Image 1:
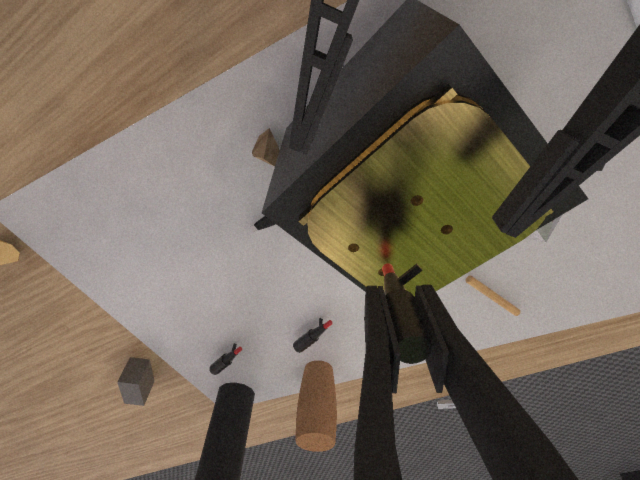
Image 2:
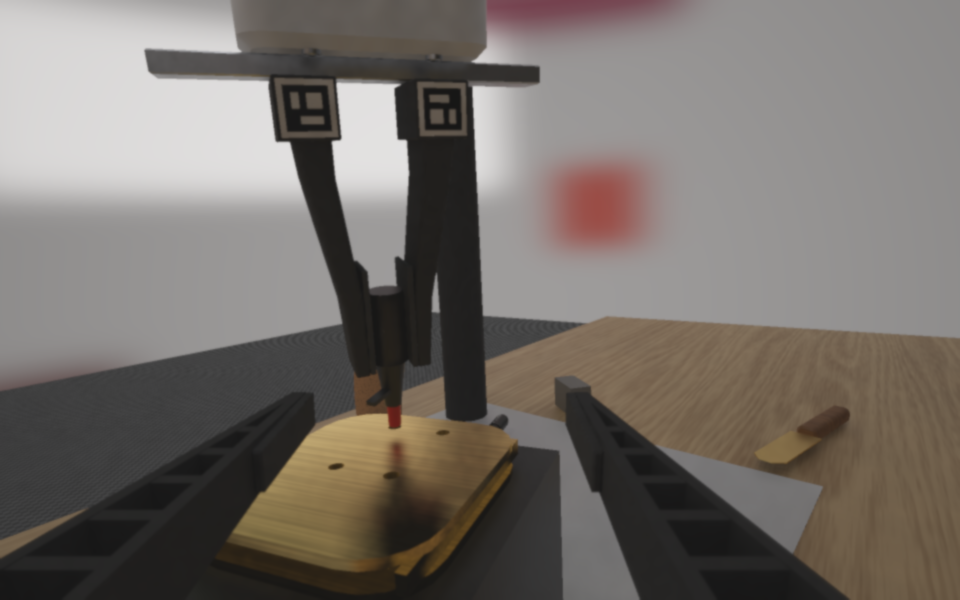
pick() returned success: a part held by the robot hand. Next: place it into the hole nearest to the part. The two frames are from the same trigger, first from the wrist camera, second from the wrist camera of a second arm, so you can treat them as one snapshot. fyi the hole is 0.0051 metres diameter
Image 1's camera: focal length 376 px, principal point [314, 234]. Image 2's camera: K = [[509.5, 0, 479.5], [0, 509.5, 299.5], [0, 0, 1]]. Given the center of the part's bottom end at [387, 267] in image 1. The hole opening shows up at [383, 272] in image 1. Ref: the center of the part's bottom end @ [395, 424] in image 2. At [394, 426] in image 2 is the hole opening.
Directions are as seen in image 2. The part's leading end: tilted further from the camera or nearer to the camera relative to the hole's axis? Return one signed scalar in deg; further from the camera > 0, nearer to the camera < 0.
10

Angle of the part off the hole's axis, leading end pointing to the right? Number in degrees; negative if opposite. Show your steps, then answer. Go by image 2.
Leading end at [395, 424]
50 mm back along its center line: [384, 293]
If it were straight, that would be at [386, 288]
The difference has a component of 1.6 px to the left
At about 2.93 px/mm, that's 1.6 / 2.93 = 0.5 mm
Its back end leans asin(0.5 / 50) = 1° that way, so its leading end points to the right
Answer: 1

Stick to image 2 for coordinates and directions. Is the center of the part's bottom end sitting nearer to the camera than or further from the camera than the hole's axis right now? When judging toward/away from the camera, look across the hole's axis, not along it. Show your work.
Image 2: leading end at [395, 424], hole at [394, 426]
Image 1: leading end at [387, 267], hole at [383, 272]
Let g be the gap along the axis, d the offset away from image 2's camera, and s the offset to the right in image 2
s ≈ 0.2 mm
In image 2 it looks 1.0 mm out along the axis: 0.94 g + 0.35 d = 1.0
In image 1 it looks -1.7 mm out along the axis: 0.68 g + 0.68 d - 0.28 s = -1.7
Solving: g = 3.1 mm, d = -5.5 mm
Answer: Nearer
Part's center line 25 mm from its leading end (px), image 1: [398, 301]
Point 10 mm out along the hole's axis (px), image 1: [385, 287]
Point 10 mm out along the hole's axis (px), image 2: [393, 401]
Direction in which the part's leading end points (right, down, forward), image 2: [0.02, 0.96, 0.29]
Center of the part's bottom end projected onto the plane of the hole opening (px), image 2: [395, 432]
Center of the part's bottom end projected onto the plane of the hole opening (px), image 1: [386, 263]

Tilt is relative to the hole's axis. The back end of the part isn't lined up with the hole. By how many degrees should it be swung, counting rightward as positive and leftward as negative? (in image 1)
-4°

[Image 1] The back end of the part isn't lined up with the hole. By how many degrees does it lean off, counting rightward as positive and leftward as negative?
+4°
